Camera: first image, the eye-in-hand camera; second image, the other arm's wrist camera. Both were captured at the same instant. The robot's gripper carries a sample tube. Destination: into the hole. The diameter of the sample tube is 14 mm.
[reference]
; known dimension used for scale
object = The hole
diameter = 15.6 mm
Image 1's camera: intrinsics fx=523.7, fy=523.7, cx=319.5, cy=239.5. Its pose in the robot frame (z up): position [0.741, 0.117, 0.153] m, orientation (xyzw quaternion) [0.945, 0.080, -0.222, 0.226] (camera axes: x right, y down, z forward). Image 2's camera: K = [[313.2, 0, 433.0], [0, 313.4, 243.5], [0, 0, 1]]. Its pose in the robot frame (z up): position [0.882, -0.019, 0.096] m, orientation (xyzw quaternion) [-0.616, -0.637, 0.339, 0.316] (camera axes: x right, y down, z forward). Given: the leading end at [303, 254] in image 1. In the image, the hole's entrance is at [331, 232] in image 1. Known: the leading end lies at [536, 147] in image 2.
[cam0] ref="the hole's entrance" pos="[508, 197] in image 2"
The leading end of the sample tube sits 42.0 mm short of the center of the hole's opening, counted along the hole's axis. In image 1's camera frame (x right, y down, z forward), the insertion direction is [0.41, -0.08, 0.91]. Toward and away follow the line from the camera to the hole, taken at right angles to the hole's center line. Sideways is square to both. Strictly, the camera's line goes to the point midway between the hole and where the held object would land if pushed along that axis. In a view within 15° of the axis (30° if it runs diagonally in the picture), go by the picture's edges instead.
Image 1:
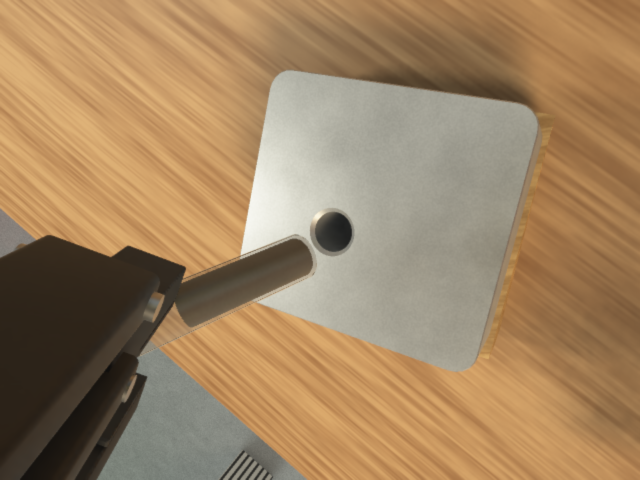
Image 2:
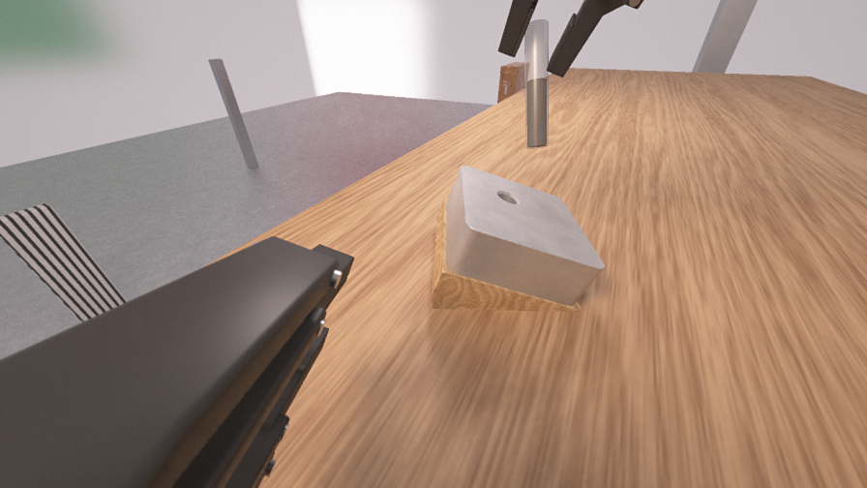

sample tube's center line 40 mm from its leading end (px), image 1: [183, 306]
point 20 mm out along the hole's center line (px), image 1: [309, 235]
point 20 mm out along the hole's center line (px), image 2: [520, 173]
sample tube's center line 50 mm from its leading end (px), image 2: [536, 64]
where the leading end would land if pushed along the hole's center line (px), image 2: [508, 202]
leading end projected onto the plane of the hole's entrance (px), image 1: [353, 243]
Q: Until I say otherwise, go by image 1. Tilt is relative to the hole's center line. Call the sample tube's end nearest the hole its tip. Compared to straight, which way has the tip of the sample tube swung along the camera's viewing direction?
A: Toward the camera
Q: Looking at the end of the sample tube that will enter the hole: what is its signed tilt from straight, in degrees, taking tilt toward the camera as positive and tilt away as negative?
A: 31°
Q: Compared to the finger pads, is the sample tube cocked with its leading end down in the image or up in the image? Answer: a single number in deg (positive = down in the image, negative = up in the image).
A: -26
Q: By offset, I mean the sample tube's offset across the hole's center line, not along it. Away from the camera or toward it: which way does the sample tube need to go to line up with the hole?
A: away
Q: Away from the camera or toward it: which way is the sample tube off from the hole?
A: toward
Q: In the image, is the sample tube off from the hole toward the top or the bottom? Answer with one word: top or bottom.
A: bottom
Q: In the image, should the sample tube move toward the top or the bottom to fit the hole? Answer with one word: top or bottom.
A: top
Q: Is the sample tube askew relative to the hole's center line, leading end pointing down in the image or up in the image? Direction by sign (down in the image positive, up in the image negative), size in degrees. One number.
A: -10
